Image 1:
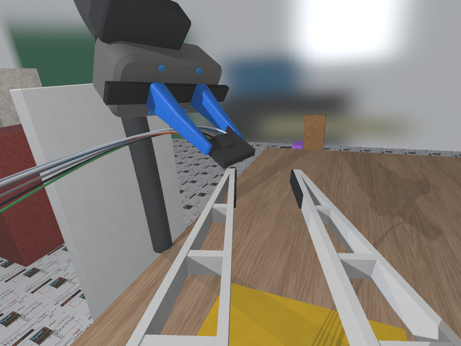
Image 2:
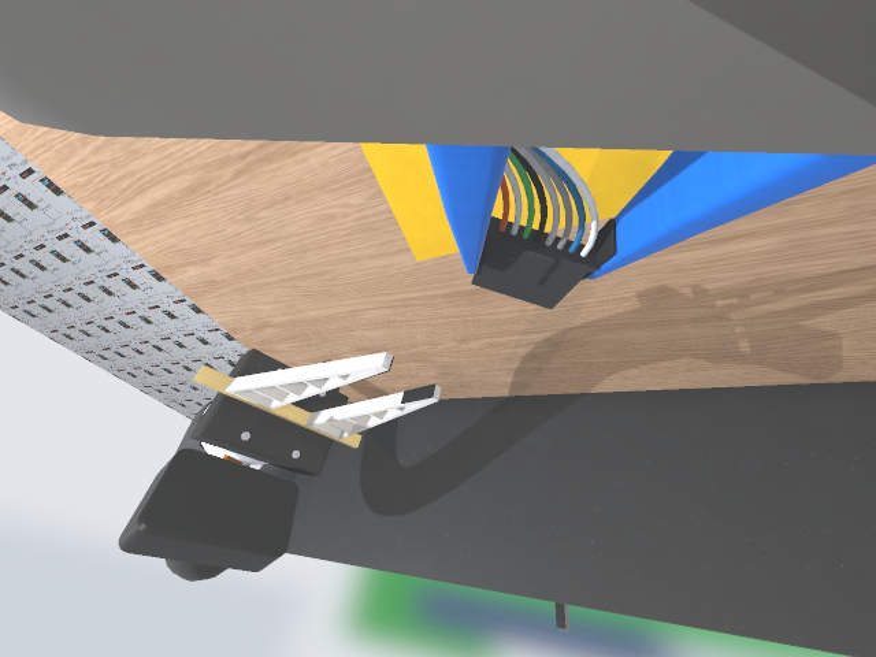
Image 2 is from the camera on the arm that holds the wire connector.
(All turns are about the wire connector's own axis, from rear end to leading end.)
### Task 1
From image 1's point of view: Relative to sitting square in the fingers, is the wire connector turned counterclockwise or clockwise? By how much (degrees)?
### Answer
Counterclockwise, 14°
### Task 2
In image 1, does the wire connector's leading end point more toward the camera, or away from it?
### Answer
Toward
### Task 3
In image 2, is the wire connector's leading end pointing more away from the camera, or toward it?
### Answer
Away
